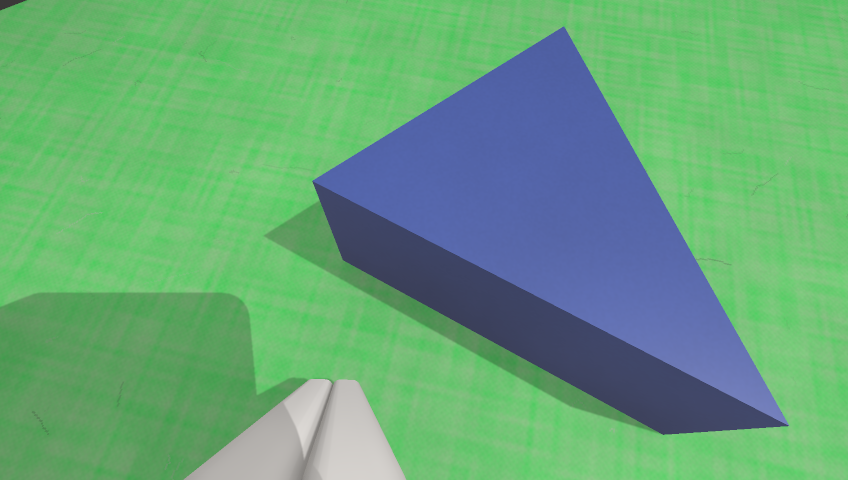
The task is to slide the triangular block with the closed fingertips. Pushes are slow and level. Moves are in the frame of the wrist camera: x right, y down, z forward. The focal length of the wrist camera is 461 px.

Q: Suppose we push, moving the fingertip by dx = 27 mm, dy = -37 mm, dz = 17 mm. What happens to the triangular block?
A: It slides, and turns clockwise by about 20° (seen from above).

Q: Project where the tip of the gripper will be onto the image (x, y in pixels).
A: (456, 225)

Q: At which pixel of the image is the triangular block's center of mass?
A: (519, 230)

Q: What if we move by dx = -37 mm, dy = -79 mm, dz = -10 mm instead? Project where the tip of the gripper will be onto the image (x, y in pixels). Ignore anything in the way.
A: (132, 1)

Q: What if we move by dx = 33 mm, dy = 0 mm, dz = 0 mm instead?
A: (488, 398)
